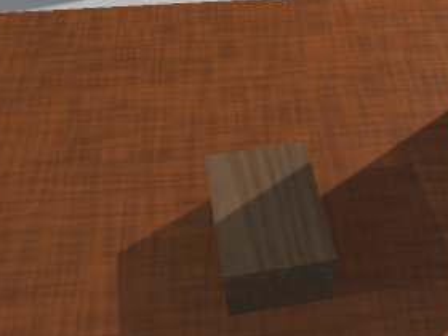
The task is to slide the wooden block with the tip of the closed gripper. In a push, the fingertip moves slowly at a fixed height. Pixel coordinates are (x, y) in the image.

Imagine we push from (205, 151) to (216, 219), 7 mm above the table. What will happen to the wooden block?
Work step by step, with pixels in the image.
In the image, it goes mostly down.
The center of mass is at (267, 226). Projected to the push's height, it's at (268, 235).
The push's line passes left of the center of mass.
Pushing down, left of the center of mass, turns it counterclockwise.
Answer: It slides, and turns counterclockwise by about 15° (seen from above).
